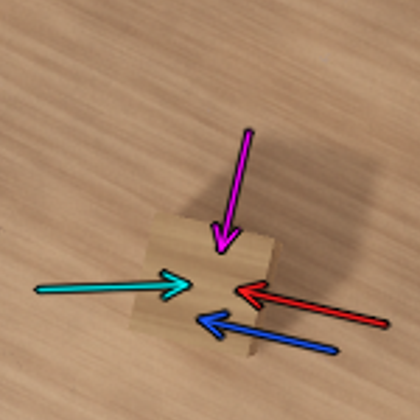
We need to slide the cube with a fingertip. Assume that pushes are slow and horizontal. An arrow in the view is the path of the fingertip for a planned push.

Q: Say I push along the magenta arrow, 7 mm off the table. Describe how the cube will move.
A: It slides along with almost no turn.
